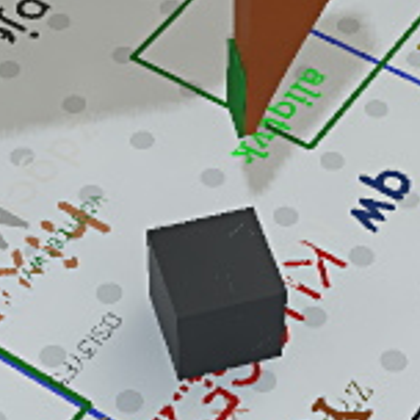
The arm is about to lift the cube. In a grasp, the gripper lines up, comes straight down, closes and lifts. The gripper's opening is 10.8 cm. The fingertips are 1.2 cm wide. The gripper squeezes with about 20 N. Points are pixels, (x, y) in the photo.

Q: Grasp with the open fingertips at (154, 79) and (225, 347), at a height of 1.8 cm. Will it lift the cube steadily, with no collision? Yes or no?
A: Yes
